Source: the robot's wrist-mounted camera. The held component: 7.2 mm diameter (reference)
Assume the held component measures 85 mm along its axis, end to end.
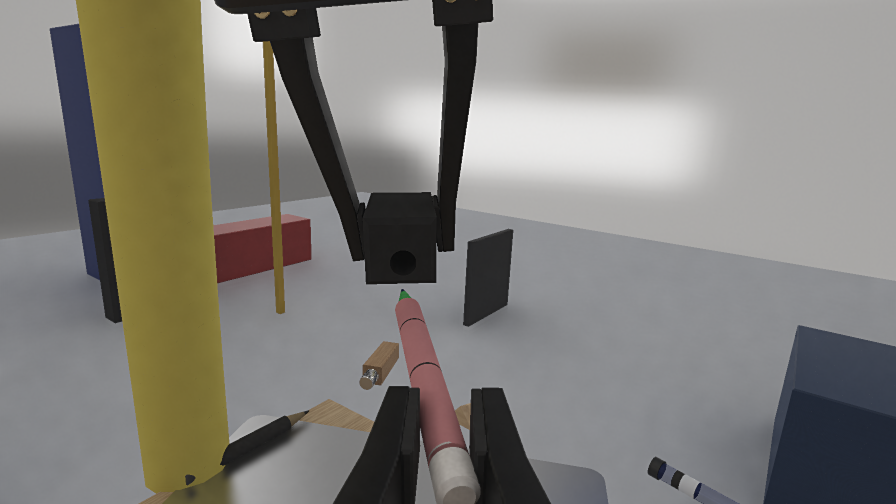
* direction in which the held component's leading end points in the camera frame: [-0.19, -0.30, 0.93]
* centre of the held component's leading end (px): (402, 289)
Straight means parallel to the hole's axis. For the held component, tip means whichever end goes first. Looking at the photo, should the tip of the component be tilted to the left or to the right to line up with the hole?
To the right.
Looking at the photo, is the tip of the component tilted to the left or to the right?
To the left.
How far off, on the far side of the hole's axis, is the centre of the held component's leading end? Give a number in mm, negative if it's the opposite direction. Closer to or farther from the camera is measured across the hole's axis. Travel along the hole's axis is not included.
4.5
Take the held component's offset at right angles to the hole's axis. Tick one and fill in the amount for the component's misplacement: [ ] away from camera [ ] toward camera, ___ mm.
Away from camera, 4.5 mm
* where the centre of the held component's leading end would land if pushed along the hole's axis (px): (402, 275)
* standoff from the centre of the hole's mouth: 12.6 mm
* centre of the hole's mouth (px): (403, 263)
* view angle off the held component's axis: 23°
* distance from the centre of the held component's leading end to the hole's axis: 4.5 mm
